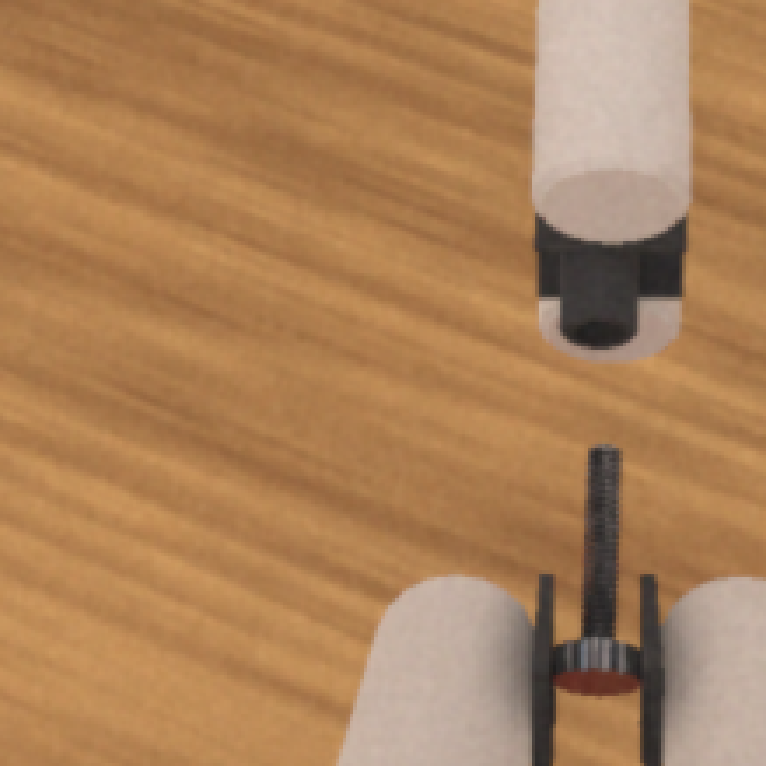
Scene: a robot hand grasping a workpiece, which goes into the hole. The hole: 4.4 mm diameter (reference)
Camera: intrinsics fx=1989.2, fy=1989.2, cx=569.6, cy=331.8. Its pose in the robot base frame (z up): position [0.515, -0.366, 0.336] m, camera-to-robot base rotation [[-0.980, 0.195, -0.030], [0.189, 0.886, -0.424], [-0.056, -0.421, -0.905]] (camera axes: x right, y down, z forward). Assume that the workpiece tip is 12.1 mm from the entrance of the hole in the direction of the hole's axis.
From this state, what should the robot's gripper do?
Shift the workpiece 1 mm to the left and 2 mm away from the viewer. Then push it straight in.
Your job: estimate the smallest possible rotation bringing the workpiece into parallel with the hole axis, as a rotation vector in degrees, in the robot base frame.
[0, 0, 1]
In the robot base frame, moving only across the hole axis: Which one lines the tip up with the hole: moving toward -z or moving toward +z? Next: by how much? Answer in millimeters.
-z, 2 mm
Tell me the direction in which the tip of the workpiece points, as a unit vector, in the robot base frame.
[-0.23, -0.97, -0.05]
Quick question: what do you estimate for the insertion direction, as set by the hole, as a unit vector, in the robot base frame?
[-0.21, -0.98, -0.04]
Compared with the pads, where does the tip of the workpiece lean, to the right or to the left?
Right
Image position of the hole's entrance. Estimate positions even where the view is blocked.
(598, 333)
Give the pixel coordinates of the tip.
(604, 451)
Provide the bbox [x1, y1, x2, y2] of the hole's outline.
[573, 321, 623, 344]
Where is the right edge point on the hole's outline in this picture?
(624, 333)
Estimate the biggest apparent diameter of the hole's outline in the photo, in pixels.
50 px
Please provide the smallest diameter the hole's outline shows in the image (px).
23 px
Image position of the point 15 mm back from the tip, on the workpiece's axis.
(598, 624)
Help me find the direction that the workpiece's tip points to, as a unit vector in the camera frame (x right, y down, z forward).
[0.04, -0.89, 0.46]
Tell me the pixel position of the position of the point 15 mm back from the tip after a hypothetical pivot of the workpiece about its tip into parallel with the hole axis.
(602, 624)
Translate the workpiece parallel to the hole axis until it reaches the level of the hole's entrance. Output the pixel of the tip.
(606, 321)
